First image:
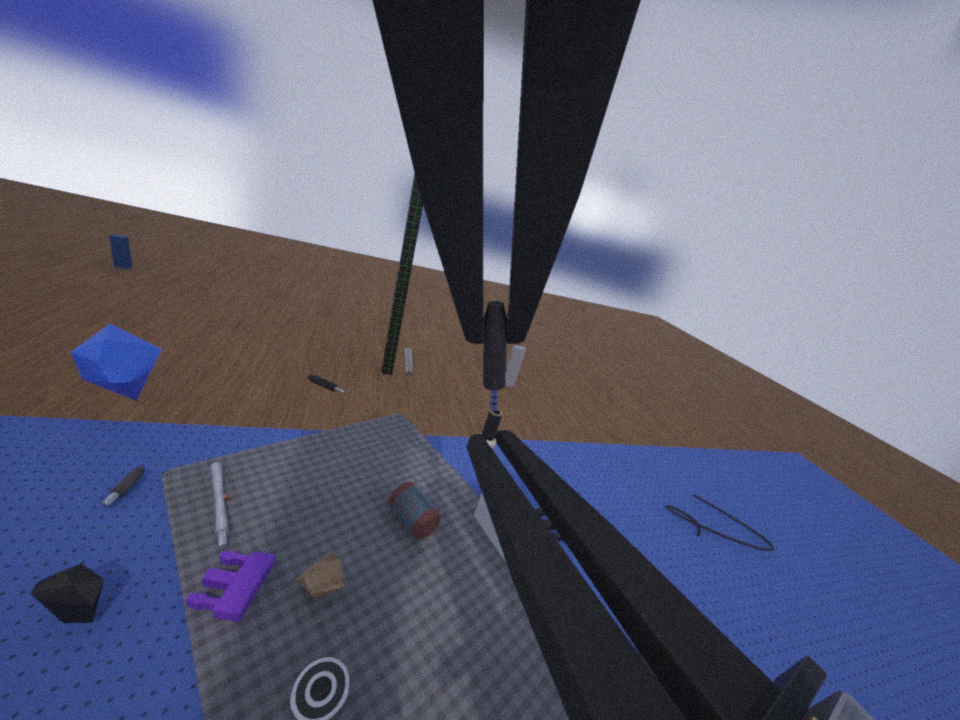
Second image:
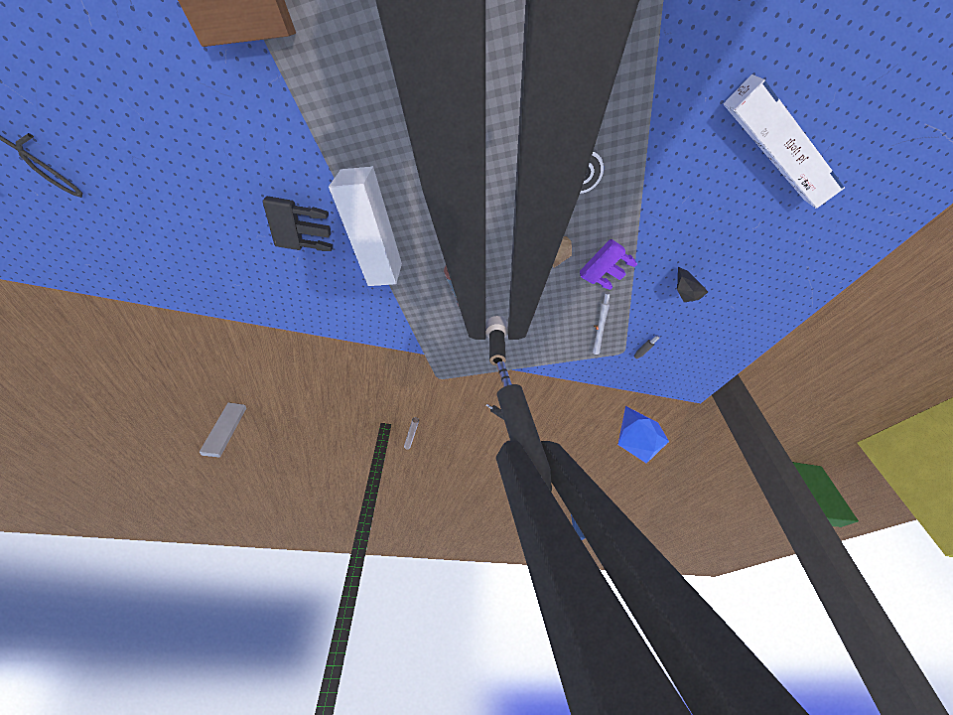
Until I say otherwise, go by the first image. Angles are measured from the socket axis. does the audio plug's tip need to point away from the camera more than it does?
no
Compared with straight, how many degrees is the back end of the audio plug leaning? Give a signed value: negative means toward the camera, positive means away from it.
-4°
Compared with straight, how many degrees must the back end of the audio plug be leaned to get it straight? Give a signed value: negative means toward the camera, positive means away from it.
+4°
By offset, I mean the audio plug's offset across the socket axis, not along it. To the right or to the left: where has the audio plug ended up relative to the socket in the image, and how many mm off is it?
To the left, 1.4 mm
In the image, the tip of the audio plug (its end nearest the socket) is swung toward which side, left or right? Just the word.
right
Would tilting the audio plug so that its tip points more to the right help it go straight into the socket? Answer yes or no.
no
